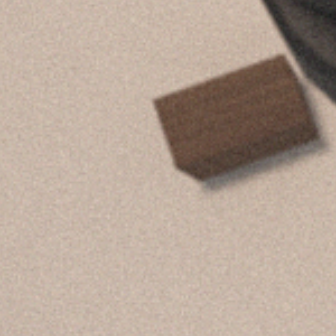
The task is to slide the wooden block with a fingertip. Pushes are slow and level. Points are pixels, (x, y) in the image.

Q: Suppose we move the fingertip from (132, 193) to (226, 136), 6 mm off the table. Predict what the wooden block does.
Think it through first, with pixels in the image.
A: In the image, it goes mostly right.
The center of mass is at (239, 120). Projected to the push's height, it's at (244, 125).
The push's line passes through the center of mass.
Pushing right, through the center of mass, slides it with almost no turn.
Answer: It slides along with almost no turn.
